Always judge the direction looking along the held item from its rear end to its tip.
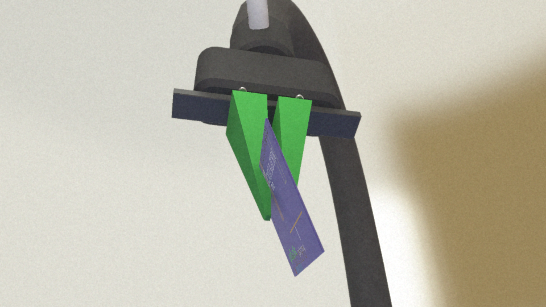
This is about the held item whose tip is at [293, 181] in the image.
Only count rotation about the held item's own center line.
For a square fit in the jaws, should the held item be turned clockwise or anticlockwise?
Anticlockwise
